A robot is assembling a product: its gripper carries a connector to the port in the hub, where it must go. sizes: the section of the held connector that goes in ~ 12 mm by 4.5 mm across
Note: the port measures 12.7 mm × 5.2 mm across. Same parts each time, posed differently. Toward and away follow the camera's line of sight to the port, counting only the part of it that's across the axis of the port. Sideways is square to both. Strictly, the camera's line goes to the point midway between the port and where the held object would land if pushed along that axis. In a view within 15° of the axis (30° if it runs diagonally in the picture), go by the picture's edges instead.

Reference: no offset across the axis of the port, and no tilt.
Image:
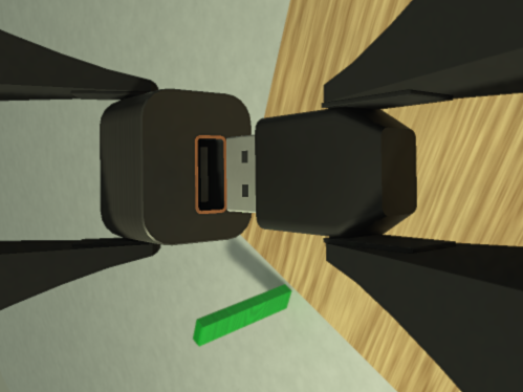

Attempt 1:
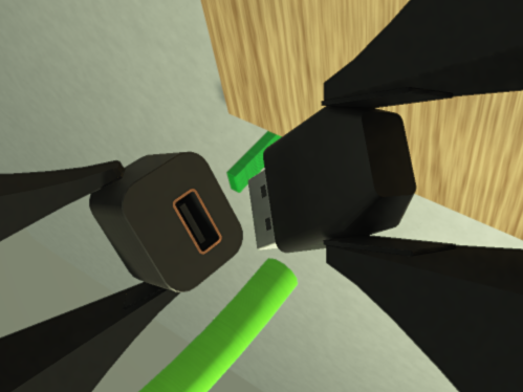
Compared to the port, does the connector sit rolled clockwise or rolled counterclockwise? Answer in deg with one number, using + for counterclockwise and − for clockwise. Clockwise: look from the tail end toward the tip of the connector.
-30
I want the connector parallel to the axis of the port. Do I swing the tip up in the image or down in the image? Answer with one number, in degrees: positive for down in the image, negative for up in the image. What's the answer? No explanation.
-13
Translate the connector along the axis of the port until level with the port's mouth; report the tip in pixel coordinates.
x=178, y=207

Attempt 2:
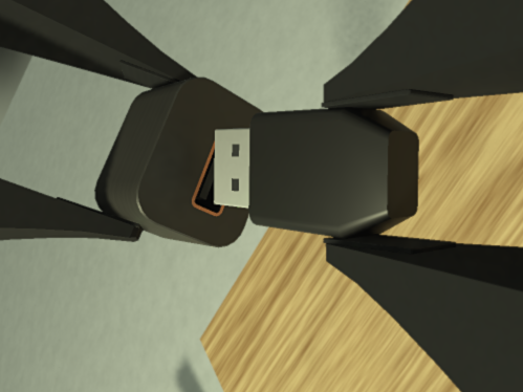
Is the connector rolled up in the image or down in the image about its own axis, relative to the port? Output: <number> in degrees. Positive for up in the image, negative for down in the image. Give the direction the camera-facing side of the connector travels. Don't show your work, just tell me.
-24
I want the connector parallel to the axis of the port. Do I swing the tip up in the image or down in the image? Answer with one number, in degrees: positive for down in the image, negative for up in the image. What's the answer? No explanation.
3
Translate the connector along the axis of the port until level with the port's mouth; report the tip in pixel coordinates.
x=205, y=167

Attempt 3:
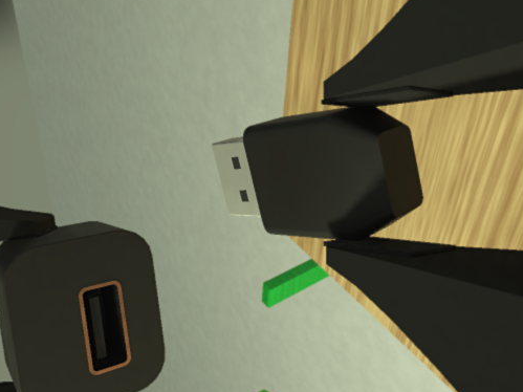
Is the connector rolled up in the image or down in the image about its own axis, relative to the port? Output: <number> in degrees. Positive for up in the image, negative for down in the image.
-8
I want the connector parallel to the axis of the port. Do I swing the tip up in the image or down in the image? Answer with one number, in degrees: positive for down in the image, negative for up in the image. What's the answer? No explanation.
-5
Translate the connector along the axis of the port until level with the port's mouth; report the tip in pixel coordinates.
x=213, y=175

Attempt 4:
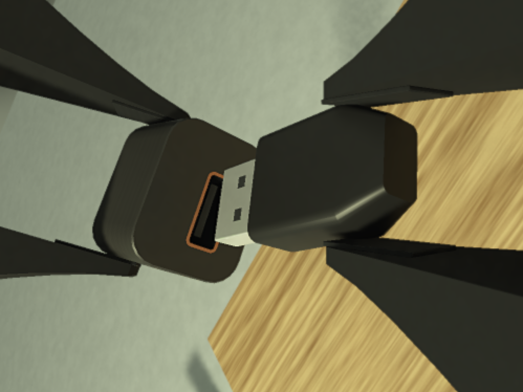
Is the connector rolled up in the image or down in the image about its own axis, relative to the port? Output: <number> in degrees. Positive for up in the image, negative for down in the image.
-5
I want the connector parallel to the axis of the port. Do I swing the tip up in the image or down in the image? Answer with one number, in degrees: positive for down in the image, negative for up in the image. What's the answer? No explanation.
-12
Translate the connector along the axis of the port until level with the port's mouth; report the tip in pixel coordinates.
x=201, y=206

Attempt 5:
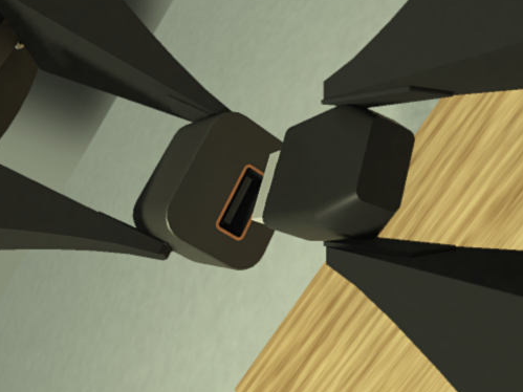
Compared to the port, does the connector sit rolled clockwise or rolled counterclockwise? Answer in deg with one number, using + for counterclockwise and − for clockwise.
11
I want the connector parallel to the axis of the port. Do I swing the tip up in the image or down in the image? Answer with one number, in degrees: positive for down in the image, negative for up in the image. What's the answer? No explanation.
-4
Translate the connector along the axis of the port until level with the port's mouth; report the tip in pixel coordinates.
x=241, y=191

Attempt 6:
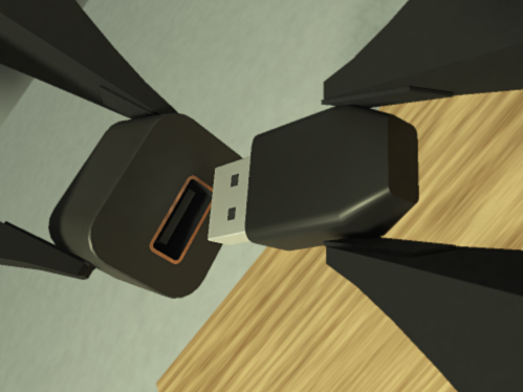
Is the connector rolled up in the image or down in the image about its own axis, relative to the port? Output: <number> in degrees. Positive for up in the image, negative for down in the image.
-18
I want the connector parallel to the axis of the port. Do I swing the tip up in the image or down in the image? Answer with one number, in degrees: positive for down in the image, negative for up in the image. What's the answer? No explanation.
-13
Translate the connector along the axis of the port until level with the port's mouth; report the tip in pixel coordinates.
x=207, y=204

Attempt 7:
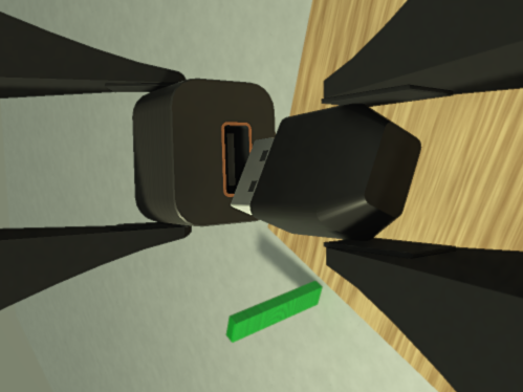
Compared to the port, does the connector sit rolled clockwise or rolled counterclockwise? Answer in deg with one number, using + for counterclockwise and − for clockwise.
-25
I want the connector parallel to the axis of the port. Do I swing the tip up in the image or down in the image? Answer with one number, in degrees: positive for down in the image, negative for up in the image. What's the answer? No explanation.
-1
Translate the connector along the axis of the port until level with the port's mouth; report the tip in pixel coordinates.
x=224, y=178
